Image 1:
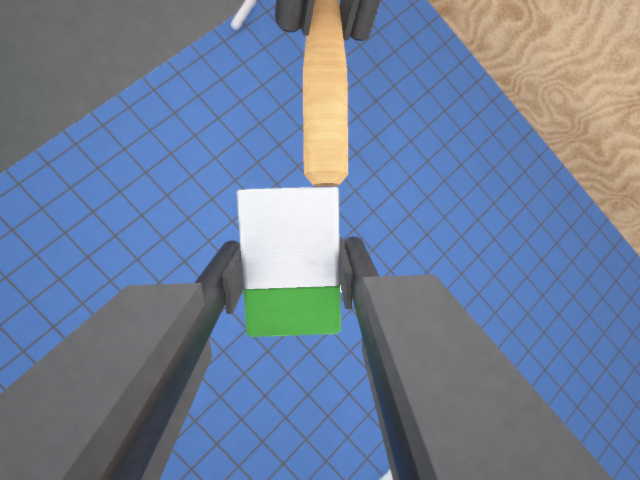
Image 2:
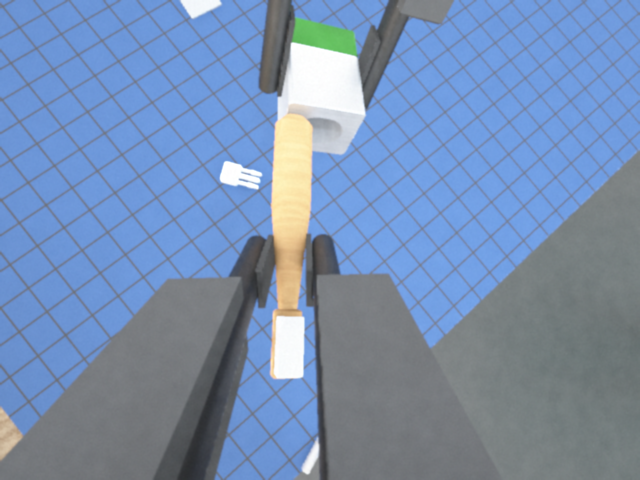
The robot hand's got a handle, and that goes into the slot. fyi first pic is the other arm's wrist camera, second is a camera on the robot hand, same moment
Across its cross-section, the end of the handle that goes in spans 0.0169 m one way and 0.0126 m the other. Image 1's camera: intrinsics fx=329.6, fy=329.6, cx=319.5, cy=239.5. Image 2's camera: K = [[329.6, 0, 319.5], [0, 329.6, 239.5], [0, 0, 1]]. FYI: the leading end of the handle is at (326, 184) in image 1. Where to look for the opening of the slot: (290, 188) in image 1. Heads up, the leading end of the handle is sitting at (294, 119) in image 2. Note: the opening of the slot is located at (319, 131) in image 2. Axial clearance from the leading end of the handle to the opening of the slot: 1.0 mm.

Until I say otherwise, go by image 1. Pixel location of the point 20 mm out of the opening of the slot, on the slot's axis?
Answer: (287, 136)
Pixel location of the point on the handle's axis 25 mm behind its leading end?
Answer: (325, 119)
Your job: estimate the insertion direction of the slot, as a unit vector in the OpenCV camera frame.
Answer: [0.03, 0.99, 0.17]
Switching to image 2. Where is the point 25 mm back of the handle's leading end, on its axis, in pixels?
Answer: (292, 169)
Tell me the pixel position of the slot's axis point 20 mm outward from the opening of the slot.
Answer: (322, 165)
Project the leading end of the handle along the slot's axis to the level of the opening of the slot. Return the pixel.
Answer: (294, 117)
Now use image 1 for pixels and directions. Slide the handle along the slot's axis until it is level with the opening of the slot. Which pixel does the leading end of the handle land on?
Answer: (326, 187)
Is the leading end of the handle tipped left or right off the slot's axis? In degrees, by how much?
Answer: left, 1.4 degrees
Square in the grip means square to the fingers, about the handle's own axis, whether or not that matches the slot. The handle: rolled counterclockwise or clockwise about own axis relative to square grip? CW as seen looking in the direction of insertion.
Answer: clockwise
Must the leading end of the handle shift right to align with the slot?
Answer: no
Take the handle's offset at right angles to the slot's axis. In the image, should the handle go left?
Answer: Yes
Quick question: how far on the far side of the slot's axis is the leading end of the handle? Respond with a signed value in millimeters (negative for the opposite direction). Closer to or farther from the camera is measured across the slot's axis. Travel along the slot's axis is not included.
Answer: -7.0
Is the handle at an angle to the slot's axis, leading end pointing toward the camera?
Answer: yes
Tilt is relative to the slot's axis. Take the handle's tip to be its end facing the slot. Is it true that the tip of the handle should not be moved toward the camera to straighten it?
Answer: Yes
